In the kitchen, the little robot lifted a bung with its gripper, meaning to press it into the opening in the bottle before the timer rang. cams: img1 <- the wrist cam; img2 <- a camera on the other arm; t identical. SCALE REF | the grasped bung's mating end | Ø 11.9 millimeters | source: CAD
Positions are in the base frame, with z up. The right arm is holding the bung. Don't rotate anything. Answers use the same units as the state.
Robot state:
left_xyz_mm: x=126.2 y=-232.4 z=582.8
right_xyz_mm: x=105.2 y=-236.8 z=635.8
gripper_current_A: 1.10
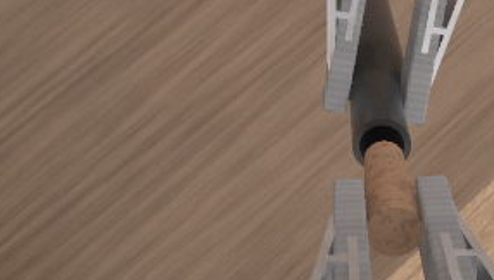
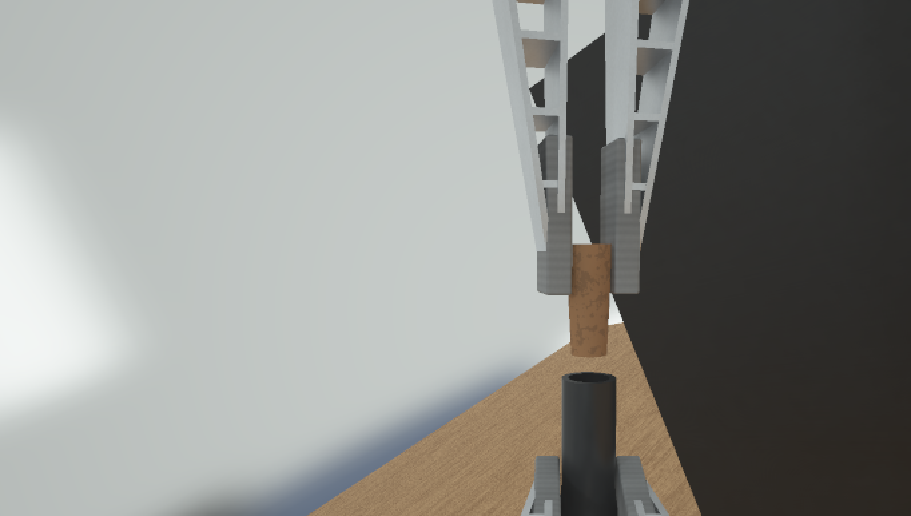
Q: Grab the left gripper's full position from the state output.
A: x=126.2 y=-232.4 z=582.8
